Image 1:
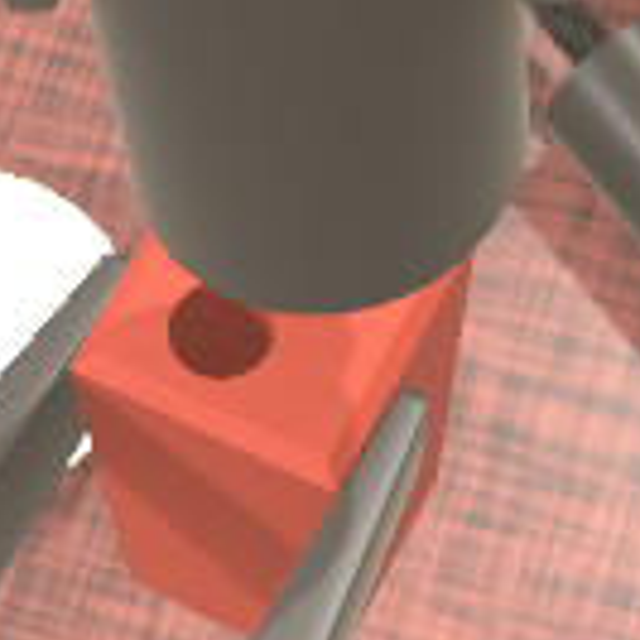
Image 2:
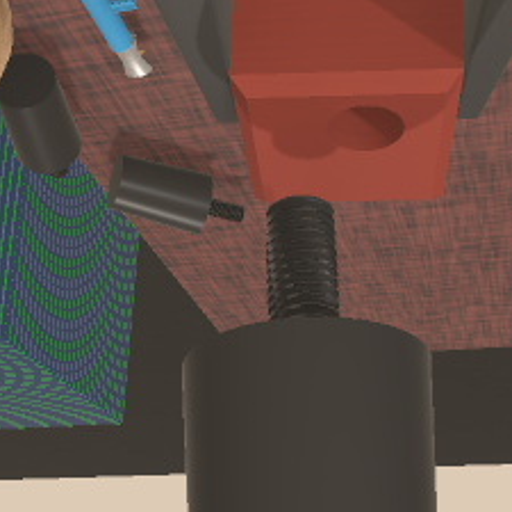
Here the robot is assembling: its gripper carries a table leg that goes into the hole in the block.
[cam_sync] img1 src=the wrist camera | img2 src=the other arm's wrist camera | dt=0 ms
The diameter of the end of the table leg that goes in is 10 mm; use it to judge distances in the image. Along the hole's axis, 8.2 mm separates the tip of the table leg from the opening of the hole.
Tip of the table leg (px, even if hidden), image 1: [341, 263]
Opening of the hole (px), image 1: [221, 329]
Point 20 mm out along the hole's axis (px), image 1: [211, 232]
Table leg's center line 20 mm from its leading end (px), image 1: [327, 155]
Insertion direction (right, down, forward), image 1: [0.10, 0.27, 0.96]
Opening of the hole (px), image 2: [365, 129]
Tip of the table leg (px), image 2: [299, 212]
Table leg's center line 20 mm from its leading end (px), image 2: [304, 342]
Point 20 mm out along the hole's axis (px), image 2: [364, 263]
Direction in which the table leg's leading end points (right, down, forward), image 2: [-0.02, -0.94, 0.33]
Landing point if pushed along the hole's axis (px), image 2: [301, 161]
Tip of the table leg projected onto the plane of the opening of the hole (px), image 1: [340, 302]
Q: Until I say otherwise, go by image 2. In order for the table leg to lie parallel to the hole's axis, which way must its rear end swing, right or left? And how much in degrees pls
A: 4° left
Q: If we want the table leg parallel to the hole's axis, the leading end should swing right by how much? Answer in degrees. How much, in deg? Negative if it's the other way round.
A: 4
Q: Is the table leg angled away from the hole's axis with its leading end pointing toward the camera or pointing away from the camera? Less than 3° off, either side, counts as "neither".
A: neither
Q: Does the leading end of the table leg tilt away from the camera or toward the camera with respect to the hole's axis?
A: Away
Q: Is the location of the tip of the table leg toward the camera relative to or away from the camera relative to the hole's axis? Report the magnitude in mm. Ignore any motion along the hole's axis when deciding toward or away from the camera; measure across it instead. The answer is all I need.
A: 8.1 mm away
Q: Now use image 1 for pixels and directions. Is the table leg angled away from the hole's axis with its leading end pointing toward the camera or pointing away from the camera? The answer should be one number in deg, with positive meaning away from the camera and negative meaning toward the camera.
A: 0
